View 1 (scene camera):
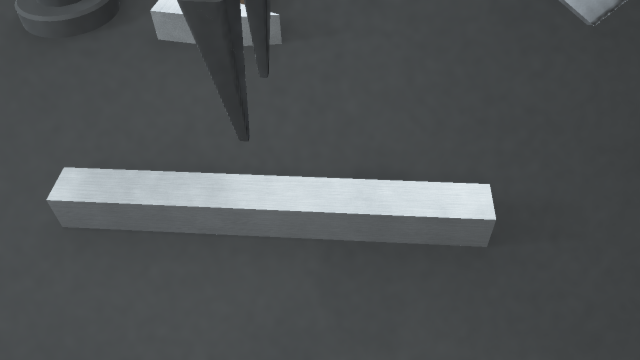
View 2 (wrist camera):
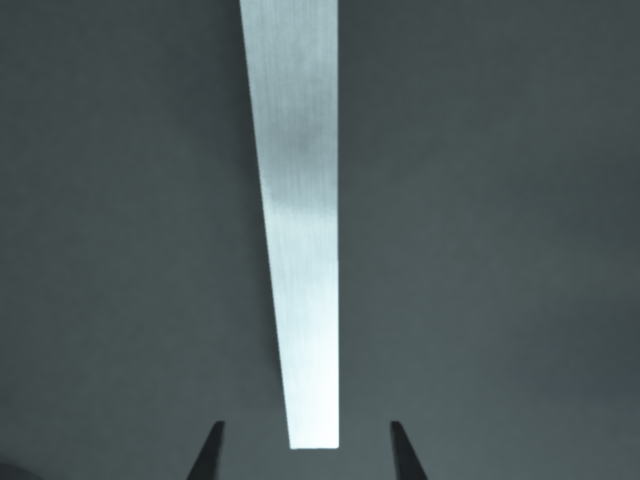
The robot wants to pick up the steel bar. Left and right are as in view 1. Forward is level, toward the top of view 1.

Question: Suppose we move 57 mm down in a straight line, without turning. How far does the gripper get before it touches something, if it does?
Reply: All the way
